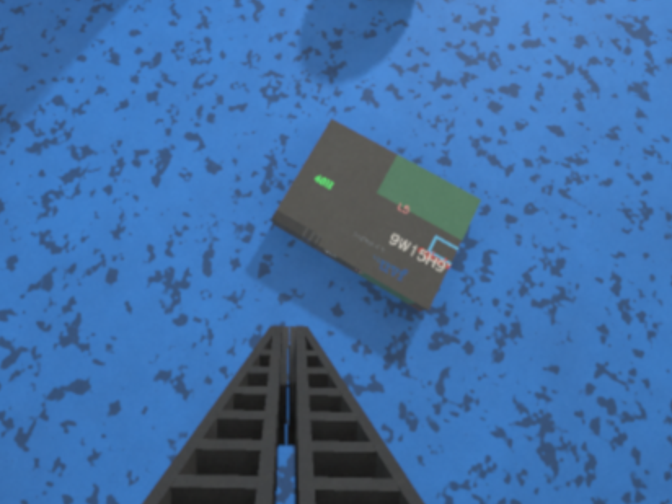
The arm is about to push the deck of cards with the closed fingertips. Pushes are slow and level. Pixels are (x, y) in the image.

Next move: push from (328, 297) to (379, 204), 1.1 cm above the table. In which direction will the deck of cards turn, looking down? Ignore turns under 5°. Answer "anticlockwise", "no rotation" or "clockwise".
no rotation

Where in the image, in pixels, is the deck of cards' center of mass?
(374, 212)
